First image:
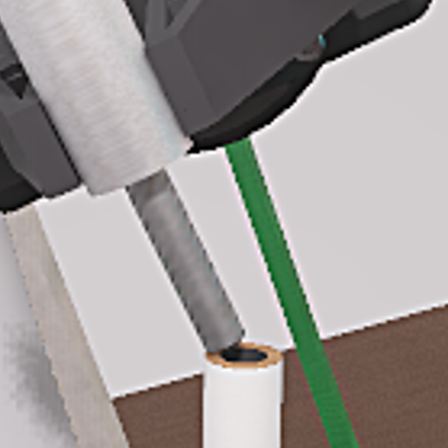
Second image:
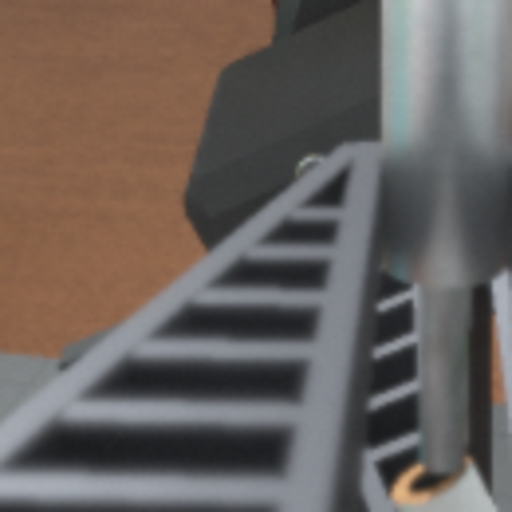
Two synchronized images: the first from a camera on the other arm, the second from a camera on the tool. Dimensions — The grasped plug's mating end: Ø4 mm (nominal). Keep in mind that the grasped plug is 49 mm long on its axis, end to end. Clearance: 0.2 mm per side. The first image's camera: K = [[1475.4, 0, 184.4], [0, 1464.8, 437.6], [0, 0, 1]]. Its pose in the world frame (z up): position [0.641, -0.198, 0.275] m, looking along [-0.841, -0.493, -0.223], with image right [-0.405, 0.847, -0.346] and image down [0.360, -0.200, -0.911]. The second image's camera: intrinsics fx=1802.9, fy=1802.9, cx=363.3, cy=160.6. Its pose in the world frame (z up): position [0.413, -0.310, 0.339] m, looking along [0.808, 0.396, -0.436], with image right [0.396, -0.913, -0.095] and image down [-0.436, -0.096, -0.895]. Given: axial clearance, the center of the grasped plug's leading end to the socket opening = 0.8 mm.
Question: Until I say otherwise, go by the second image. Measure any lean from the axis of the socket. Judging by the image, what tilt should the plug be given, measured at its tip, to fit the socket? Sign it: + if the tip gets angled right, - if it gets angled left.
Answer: 25°

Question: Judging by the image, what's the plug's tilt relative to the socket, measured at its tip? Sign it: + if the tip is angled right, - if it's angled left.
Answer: -25°

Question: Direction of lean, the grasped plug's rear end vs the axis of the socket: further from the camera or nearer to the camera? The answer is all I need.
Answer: Nearer

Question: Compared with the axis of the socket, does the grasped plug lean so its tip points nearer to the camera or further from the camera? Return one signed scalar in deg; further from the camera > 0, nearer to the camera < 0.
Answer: 8

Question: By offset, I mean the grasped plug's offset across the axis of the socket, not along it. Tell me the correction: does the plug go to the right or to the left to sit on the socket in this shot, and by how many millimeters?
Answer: To the left, 1 millimeter

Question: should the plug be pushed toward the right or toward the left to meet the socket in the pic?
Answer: toward the left
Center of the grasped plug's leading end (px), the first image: (228, 346)
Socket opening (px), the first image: (243, 355)
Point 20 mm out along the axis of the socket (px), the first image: (248, 137)
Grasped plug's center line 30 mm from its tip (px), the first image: (77, 41)
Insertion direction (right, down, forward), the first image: [-0.01, 0.92, 0.40]
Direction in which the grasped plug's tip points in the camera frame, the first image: [0.43, 0.84, 0.33]
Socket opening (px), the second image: (431, 478)
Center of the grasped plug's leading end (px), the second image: (442, 467)
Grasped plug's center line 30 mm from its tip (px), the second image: (447, 117)
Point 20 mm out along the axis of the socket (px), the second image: (323, 272)
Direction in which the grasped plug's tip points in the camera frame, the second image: [0.00, 0.95, 0.32]
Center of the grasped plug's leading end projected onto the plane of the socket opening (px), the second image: (446, 474)
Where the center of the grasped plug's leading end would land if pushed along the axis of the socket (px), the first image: (227, 354)

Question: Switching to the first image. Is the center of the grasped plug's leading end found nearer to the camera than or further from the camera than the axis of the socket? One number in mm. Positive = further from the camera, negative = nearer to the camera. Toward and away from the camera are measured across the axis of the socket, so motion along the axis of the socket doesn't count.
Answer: 0
